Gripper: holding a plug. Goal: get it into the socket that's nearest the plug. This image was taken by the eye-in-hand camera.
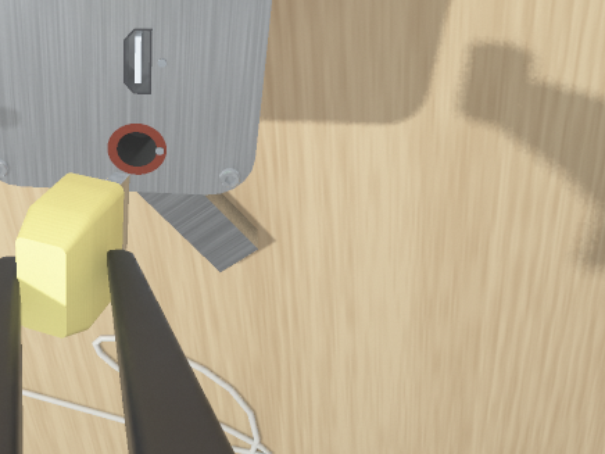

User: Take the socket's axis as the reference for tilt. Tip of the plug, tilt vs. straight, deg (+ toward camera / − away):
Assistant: -4°
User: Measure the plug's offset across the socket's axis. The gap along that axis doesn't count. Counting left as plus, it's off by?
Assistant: -0.9 mm
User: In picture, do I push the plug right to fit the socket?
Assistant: No
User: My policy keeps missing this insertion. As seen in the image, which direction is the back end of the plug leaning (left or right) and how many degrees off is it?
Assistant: Left, 19 degrees
